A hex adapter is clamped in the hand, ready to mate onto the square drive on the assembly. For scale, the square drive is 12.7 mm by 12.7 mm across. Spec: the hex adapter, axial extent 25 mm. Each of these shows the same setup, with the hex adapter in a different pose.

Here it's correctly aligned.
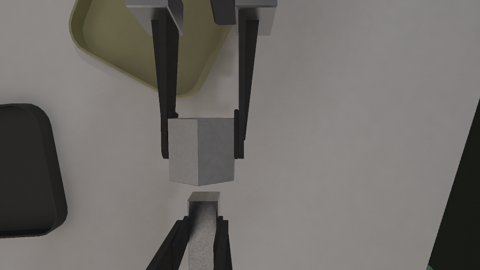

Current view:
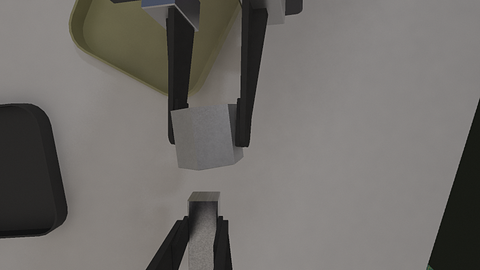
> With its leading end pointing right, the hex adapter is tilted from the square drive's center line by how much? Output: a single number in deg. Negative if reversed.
6

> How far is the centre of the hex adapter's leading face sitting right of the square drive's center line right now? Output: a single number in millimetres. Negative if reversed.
3

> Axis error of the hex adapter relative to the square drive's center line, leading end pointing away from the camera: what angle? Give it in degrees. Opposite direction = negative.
-1

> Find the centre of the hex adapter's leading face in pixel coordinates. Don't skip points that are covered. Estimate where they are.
(212,162)

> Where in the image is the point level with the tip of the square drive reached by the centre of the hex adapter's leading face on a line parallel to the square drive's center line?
(212,191)

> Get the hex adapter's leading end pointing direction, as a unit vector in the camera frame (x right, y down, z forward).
[0.11, 0.99, 0.08]

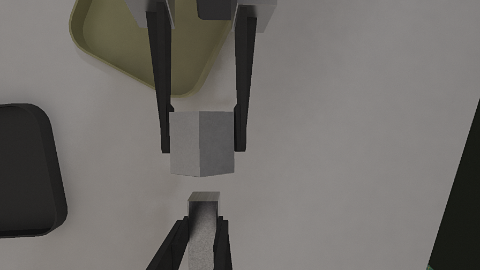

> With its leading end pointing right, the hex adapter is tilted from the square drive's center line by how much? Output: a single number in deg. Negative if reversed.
0

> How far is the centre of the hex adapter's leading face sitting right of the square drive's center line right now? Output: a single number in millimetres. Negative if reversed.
0

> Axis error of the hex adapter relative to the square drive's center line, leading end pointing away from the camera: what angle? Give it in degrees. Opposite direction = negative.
-2

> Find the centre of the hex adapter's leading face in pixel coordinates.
(204,170)

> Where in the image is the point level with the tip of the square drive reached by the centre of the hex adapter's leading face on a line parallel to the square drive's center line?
(205,194)

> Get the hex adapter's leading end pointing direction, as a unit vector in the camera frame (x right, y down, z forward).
[0.01, 1.00, 0.05]

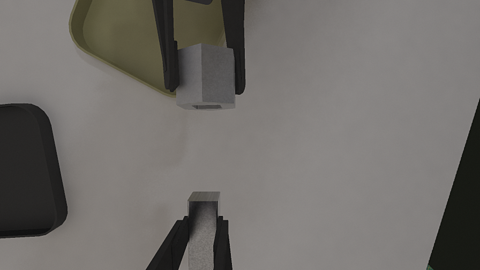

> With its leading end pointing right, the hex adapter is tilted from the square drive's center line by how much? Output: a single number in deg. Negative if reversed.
0

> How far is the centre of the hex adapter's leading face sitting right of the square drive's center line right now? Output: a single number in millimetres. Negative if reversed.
2

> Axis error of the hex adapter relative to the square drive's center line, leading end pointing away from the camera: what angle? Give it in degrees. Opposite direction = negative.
-7

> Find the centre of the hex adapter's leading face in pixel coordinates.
(207,107)

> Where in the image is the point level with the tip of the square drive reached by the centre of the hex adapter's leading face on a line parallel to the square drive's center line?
(208,186)

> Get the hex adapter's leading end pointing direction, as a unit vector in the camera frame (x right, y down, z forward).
[0.02, 1.00, -0.03]
